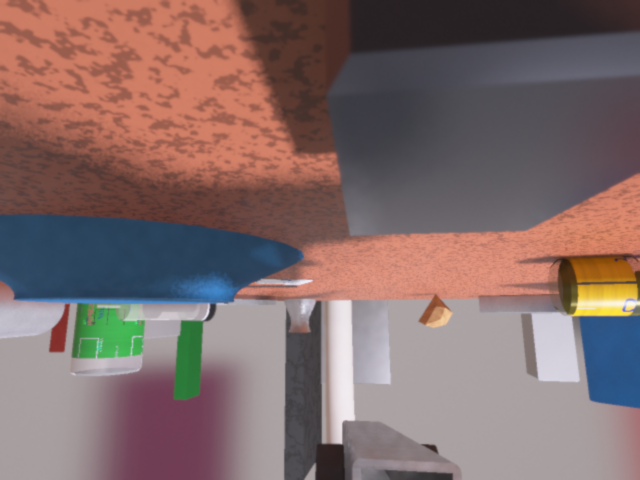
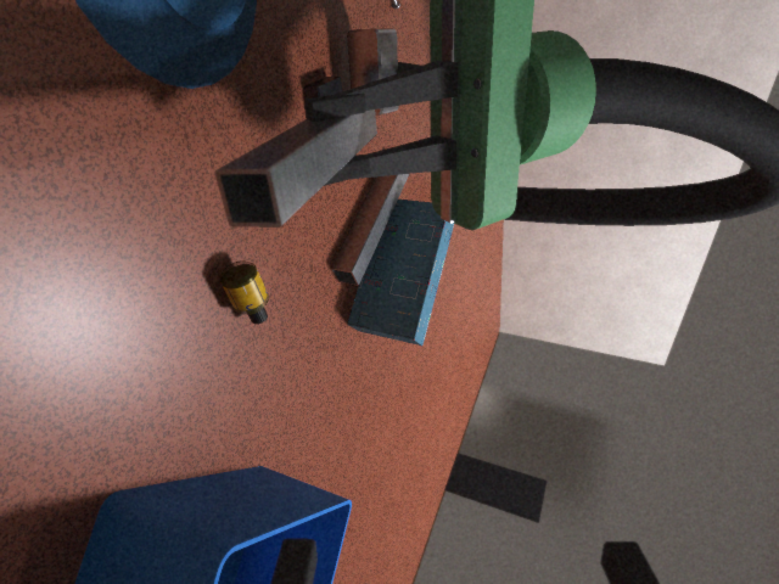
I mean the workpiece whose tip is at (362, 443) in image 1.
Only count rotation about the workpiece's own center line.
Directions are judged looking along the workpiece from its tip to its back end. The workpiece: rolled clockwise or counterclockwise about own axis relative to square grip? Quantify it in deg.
counterclockwise, 2°
